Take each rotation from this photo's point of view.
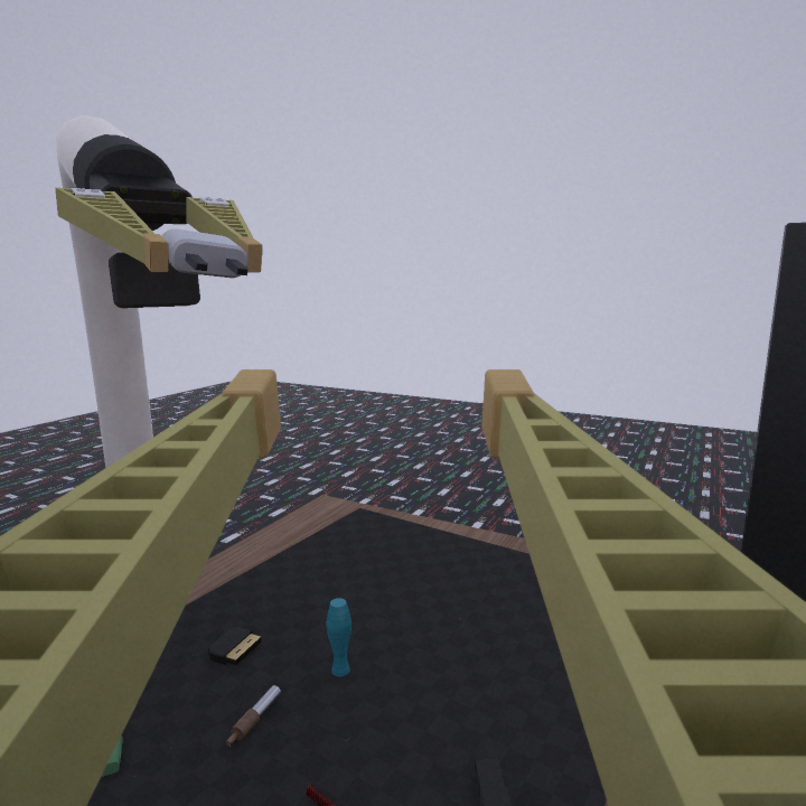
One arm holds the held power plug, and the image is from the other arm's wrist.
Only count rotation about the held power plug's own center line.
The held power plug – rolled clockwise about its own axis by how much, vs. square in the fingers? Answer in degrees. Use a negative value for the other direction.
7
